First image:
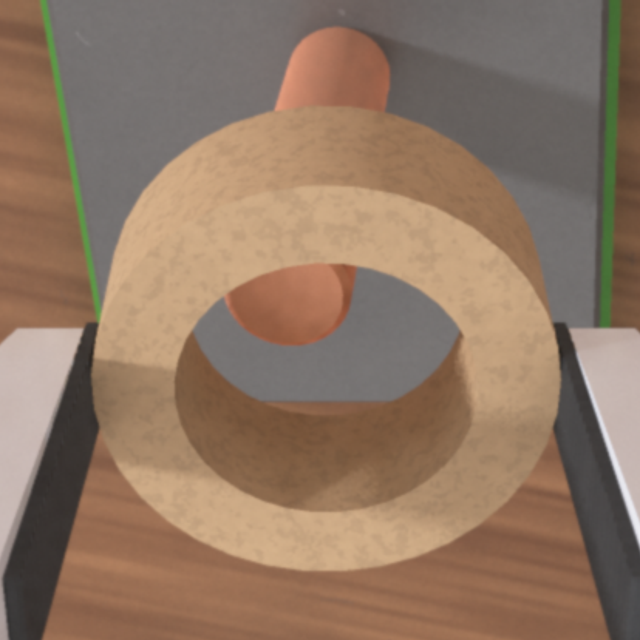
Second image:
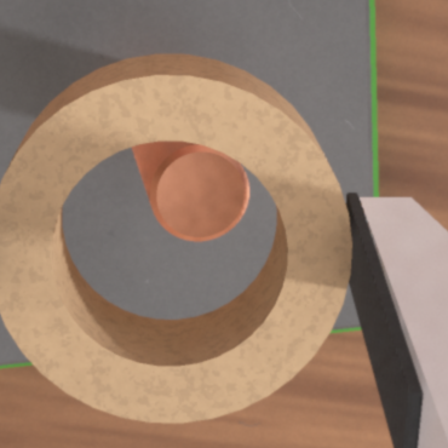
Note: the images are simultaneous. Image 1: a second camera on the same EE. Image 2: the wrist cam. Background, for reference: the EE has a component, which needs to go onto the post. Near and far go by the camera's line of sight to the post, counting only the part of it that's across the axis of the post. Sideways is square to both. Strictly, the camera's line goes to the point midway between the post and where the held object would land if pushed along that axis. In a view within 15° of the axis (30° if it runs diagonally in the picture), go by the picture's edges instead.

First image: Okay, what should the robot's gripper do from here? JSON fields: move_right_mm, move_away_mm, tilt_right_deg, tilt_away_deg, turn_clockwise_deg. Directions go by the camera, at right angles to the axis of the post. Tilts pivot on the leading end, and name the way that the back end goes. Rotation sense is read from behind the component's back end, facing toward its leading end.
{"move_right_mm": -3.4, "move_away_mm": 2.3, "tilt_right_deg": -6, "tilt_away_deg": 1, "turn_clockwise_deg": 0}
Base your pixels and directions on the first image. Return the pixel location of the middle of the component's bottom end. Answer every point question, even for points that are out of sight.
(326, 302)
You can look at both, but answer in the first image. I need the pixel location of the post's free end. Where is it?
(286, 295)
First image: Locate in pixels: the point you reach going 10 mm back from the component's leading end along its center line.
(326, 370)
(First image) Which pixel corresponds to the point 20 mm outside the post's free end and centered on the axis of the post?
(252, 433)
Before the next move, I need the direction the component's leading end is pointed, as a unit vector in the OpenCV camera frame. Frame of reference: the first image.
[0.00, -0.58, 0.81]
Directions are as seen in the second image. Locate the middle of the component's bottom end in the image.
(169, 218)
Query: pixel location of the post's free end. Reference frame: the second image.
(200, 195)
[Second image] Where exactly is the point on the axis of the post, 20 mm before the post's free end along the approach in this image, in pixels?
(227, 250)
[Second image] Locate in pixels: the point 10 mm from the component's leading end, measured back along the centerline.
(169, 246)
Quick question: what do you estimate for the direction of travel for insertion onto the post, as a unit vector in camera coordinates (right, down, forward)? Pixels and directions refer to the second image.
[-0.10, -0.31, 0.94]
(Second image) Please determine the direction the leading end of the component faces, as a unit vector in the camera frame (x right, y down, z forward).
[0.00, -0.31, 0.95]
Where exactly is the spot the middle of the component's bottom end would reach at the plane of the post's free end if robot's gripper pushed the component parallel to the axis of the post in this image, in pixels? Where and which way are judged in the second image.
(166, 210)
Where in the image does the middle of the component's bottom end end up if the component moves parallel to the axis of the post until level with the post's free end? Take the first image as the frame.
(330, 281)
